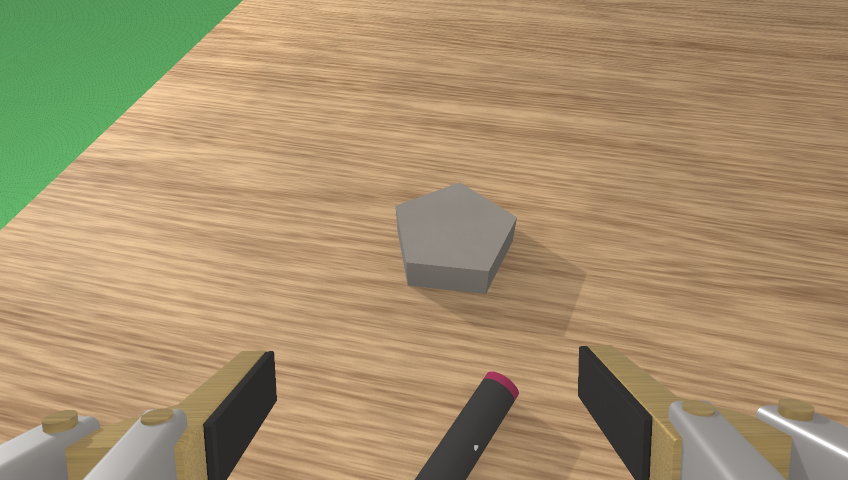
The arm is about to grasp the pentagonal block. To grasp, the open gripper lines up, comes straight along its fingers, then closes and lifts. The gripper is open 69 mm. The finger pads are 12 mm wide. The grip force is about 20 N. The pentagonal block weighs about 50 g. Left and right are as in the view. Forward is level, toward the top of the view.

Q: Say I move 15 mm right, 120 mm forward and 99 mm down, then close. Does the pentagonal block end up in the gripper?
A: Yes.

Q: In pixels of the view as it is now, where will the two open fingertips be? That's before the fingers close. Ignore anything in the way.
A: (391, 255) and (521, 253)

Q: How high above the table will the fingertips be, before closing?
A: 9 mm

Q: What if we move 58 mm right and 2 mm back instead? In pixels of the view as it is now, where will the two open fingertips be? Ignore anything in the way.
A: (533, 381) and (839, 376)

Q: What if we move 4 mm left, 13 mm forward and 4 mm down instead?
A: (274, 335) and (548, 331)

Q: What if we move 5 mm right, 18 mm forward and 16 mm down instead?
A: (320, 342) and (570, 338)

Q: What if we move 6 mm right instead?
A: (303, 375) and (605, 370)

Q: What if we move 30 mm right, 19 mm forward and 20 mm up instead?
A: (403, 253) and (711, 248)

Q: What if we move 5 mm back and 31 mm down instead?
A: (298, 446) and (556, 442)

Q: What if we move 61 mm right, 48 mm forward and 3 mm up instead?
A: (518, 215) and (759, 211)

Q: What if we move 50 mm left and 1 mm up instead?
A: (58, 374) and (360, 370)
